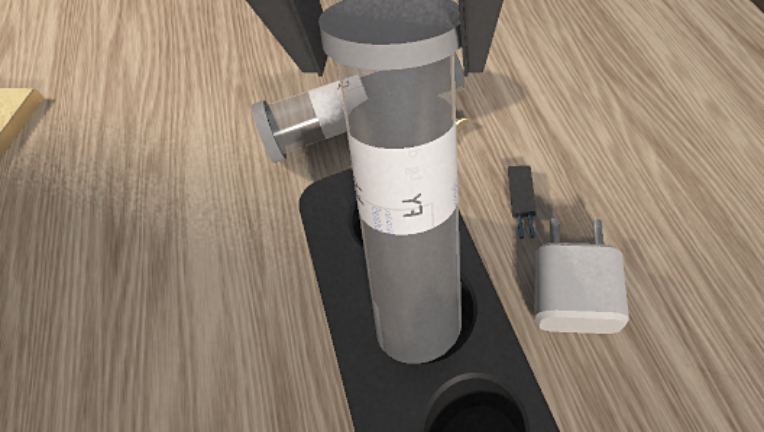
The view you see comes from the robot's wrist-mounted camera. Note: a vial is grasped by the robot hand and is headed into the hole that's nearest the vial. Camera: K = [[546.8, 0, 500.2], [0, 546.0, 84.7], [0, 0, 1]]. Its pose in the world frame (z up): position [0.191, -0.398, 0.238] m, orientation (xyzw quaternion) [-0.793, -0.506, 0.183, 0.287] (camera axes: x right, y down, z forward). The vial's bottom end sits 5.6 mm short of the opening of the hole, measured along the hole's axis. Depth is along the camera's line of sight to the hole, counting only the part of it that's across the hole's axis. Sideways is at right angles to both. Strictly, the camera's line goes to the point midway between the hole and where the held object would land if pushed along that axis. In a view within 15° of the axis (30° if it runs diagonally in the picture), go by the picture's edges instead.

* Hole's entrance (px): x=428, y=309
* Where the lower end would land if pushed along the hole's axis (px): x=421, y=331

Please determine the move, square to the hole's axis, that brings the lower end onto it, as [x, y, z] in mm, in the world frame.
[-5.6, 4.3, 0.0]
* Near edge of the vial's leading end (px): x=432, y=358
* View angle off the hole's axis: 19°

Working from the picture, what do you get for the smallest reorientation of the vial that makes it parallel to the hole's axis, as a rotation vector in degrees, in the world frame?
[10, 19, 0]

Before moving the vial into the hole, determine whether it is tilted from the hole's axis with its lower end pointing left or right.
Left

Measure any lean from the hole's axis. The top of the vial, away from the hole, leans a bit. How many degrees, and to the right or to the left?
9° to the right
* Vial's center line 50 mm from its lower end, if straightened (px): x=395, y=264

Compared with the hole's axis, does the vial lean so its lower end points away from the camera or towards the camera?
Towards

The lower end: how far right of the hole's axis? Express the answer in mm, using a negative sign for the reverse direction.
-4
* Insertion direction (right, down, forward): [0.00, 0.64, 0.77]

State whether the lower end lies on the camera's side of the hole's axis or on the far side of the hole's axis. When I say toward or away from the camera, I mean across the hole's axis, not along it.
Camera's side

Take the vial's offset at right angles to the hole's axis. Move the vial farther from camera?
Yes

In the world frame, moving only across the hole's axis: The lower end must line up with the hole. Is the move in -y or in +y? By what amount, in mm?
+y, 4 mm
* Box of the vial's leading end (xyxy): [381, 295, 457, 361]
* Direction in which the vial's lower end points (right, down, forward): [-0.02, 0.88, 0.48]
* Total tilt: 21°
